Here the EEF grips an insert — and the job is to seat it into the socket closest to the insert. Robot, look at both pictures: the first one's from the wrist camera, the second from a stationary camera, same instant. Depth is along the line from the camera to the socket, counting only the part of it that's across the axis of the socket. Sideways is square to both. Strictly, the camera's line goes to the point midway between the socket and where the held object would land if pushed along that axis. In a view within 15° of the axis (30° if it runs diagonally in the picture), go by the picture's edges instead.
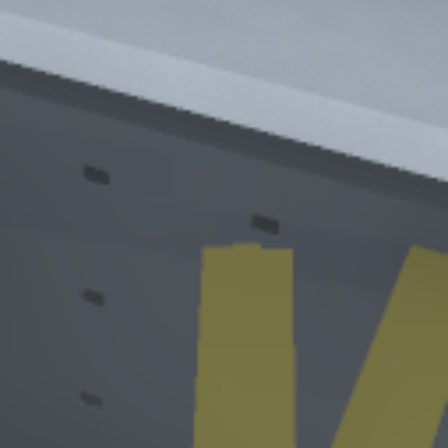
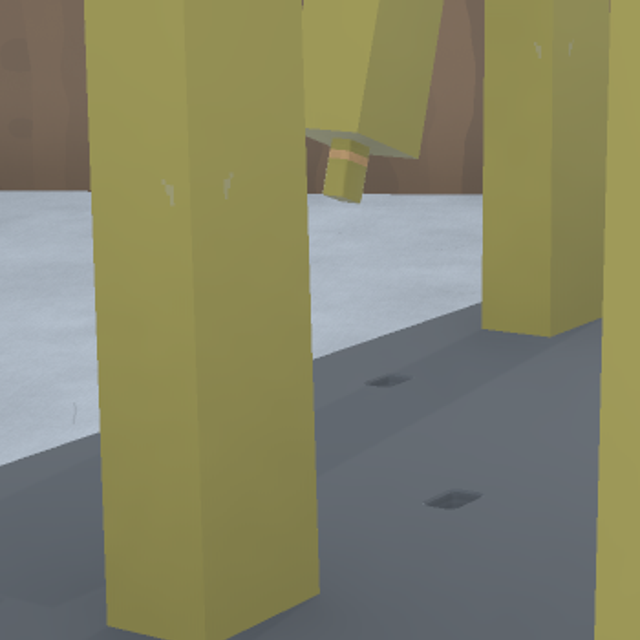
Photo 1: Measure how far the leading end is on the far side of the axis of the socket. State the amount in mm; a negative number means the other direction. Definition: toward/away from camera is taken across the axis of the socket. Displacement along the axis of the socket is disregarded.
-7
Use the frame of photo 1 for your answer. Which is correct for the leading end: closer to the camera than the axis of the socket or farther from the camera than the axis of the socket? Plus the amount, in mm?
closer, 7 mm
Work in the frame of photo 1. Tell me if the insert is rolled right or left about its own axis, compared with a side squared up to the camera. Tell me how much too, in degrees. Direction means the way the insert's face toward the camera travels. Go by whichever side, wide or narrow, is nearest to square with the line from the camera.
Hard to tell from this view: probably between 31° left and 8° right. I'd look again from closer, or from another side.
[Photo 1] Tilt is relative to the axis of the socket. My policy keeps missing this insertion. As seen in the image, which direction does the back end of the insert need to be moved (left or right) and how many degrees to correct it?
Left, 17 degrees
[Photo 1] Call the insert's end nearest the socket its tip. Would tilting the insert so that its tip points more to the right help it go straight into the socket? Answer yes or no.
yes
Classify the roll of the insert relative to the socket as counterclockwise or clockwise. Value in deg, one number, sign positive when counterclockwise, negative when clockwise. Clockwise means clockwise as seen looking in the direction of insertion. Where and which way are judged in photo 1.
4
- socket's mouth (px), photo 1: [264, 224]
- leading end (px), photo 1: [246, 249]
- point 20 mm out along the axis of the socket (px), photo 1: [224, 290]
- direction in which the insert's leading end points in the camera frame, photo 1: [0.03, -0.69, 0.72]
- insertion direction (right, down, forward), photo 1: [0.34, -0.63, 0.70]
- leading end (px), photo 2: [341, 199]
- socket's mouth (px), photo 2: [388, 380]
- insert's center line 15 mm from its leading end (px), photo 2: [366, 49]
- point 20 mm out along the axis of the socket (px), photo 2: [386, 177]
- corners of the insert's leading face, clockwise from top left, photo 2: [320, 194], [341, 196], [362, 204], [342, 202]
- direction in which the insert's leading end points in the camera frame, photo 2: [-0.17, 0.99, 0.01]
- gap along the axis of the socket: 17 mm
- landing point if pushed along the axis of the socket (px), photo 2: [344, 368]
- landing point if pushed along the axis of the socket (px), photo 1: [280, 194]
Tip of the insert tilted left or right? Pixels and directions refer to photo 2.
Left
